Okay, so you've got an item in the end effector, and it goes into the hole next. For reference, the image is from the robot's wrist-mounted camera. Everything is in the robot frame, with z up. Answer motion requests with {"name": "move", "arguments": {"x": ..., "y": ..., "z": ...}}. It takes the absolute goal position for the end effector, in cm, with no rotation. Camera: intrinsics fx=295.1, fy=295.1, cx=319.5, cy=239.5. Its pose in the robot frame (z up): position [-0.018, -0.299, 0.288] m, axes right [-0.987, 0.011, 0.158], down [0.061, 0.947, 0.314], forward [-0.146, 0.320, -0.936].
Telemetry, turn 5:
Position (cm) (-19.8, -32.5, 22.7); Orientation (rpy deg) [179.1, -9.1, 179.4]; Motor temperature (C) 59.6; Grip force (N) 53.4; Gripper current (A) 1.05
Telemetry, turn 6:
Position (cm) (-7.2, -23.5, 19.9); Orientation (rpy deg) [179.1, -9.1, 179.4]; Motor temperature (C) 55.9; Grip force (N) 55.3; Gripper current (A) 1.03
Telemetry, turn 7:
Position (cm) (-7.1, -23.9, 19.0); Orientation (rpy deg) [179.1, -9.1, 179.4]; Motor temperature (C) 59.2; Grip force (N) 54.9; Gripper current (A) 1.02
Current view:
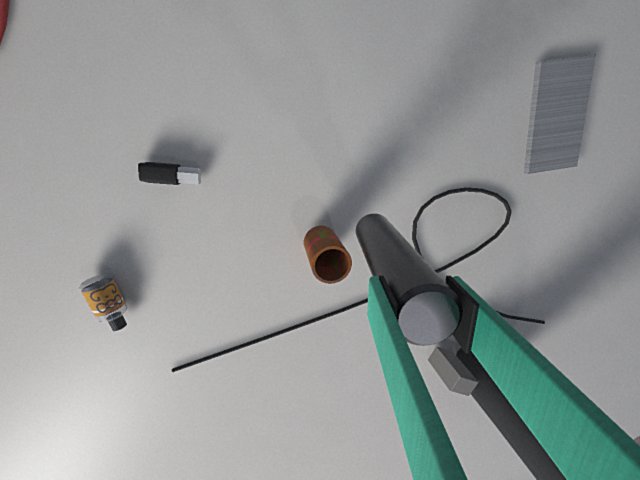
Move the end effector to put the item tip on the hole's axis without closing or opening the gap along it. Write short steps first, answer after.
Now at (-7.1, -23.9, 19.0)
Move by (2.8, 2.7, 0.0)
x: -7.1 + 2.8 = -4.3
y: -23.9 + 2.7 = -21.2
z: 19.0 + 0.0 = 19.0
Answer: {"name": "move", "arguments": {"x": -4.3, "y": -21.2, "z": 19.0}}
